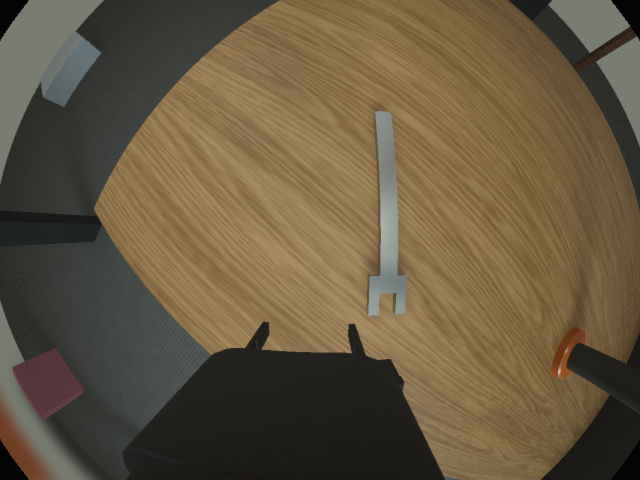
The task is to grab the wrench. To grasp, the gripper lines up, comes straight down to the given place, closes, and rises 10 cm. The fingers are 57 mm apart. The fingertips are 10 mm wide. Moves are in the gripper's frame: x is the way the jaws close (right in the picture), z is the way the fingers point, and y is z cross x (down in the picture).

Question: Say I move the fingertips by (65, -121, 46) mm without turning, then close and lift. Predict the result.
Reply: It's held firmly, and lifts cleanly.

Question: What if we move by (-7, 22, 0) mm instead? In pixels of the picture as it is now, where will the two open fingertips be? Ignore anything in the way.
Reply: (262, 352) and (337, 355)

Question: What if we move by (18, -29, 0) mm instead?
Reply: (292, 290) and (374, 290)
